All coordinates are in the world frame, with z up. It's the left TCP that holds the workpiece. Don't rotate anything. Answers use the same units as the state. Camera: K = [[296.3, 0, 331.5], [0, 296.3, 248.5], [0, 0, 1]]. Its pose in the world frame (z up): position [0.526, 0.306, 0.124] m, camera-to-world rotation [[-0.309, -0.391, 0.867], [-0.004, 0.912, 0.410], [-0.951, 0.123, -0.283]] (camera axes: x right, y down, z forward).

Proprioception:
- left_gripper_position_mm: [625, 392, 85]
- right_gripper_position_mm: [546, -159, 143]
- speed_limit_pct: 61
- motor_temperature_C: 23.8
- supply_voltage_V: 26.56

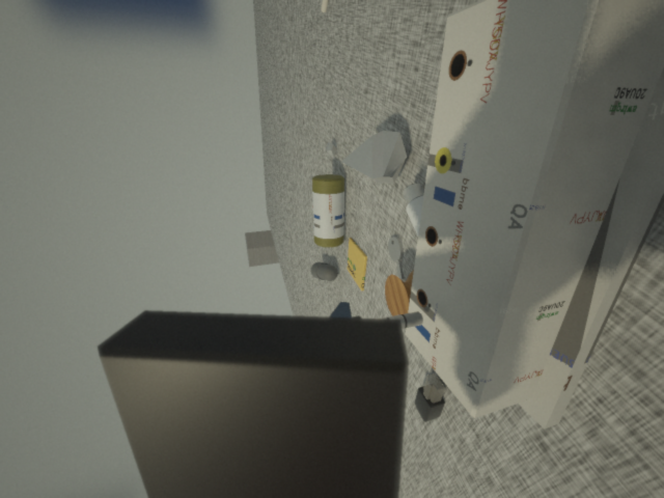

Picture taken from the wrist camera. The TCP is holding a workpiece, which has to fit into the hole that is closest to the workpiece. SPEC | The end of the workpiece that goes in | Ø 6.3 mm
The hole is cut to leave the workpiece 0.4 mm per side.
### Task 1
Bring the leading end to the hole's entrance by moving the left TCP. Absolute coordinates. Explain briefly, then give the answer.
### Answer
Now at [625, 392, 85]
Move by [8, -5, -5]
x: 625 + 8 = 633
y: 392 - 5 = 387
z: 85 - 5 = 80
So: [633, 387, 80]
